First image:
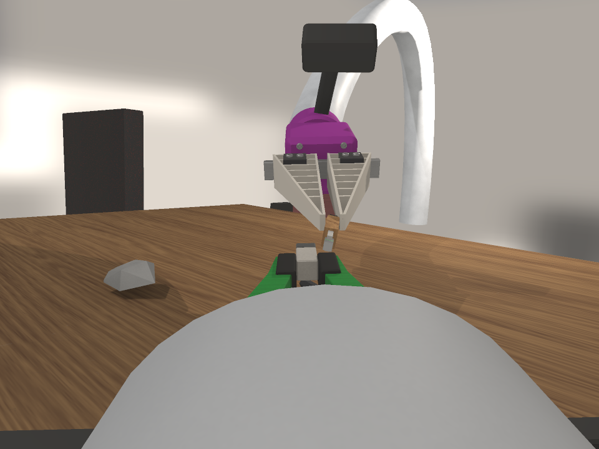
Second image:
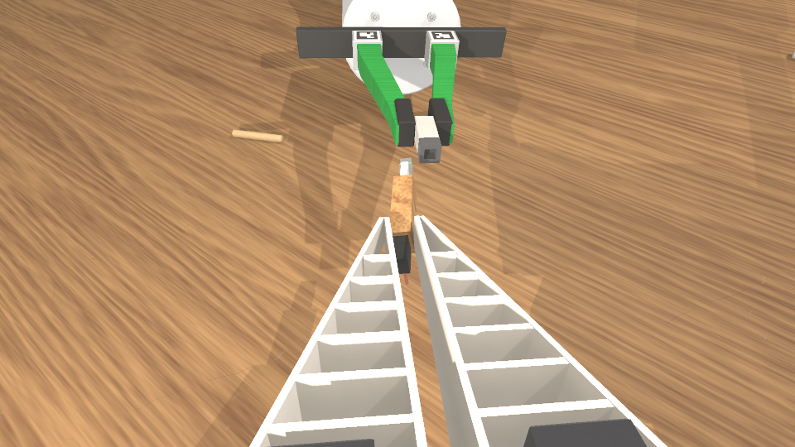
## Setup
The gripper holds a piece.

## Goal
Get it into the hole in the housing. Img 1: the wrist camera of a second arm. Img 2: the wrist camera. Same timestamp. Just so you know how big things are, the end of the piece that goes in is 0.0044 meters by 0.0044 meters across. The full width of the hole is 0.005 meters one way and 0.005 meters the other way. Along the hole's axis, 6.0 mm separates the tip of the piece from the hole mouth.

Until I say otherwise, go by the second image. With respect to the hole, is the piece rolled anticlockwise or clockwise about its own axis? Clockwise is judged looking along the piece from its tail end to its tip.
Anticlockwise
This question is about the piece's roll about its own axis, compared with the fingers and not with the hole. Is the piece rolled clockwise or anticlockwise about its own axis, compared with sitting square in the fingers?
Anticlockwise
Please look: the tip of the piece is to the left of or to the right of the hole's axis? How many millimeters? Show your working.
Tip at [406, 162], hole at [430, 154]
Gap along the axis ≈ 6.0 mm
Pushed straight in, it lands at [405, 153]
Its miss has a component of 24.7 px to the left
Scale that way ≈ 2.44 px/mm
Offset = 24.7 / 2.44 = 10.1 mm
Answer: 10.1 mm left
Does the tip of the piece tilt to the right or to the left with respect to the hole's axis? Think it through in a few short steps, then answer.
Tip at [406, 162]
50 mm back along its center line: [401, 256]
If it were straight, that would be at [422, 256]
The difference has a component of 20.7 px to the left
At about 3.16 px/mm, that's 20.7 / 3.16 = 6.6 mm
Its tail end leans asin(6.6 / 50) = 8° that way, so its tip points to the right
Answer: Right
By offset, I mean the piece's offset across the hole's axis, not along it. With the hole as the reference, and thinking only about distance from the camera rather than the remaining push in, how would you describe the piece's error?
Closer to the camera than the target
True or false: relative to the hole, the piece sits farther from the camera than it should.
False
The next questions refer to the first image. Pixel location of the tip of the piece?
[327, 246]
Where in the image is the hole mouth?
[305, 252]
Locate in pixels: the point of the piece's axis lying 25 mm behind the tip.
[330, 233]
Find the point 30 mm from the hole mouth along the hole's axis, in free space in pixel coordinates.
[304, 234]
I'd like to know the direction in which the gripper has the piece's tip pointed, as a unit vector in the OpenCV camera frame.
[-0.12, 0.24, -0.96]
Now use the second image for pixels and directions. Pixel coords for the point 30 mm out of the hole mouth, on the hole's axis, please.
[442, 202]
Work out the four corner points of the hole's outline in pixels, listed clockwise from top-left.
[424, 149], [436, 149], [435, 159], [423, 159]
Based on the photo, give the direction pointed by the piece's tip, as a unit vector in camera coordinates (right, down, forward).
[0.05, -0.70, 0.71]
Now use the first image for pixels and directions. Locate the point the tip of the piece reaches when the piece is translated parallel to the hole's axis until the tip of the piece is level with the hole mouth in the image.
[328, 250]
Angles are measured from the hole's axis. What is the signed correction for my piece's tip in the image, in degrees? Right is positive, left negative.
7°
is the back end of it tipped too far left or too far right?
right
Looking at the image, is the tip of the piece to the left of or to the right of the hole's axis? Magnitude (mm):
10.5 mm right
